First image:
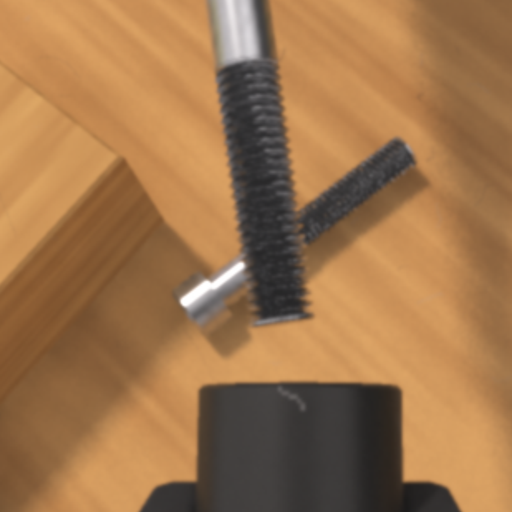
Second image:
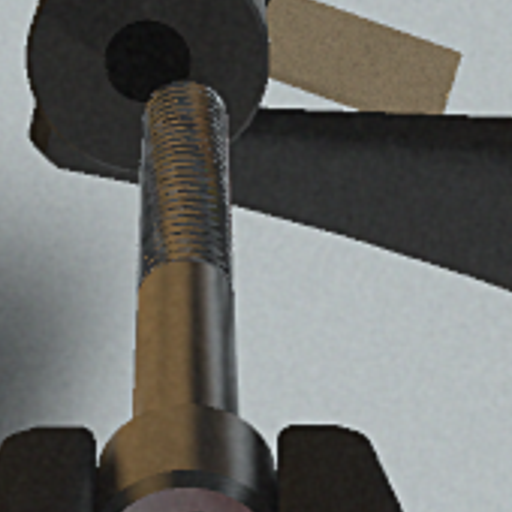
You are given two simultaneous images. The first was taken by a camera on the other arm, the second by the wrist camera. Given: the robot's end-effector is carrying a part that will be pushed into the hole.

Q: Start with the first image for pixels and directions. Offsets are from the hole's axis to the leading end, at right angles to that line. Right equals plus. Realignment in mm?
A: 1.6 mm
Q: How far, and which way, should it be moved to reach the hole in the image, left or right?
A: 1.6 mm right
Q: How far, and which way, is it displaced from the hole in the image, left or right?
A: 1.6 mm left
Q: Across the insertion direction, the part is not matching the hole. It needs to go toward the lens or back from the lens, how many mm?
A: Back from the lens, 3.2 mm.
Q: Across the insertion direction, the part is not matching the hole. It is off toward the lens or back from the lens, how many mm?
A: Toward the lens, 3.2 mm.
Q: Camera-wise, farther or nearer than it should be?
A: Nearer
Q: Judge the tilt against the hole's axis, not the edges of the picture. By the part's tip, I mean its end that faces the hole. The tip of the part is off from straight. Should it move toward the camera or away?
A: toward
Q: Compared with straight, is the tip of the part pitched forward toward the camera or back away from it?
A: The tip is pitched back away from the camera.
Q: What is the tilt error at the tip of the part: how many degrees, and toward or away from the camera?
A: 3° away from the camera
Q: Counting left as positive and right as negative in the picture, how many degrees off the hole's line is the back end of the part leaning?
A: 8°
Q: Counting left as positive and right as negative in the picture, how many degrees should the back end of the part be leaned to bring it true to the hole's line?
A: -8°
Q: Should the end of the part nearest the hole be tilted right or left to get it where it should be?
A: left
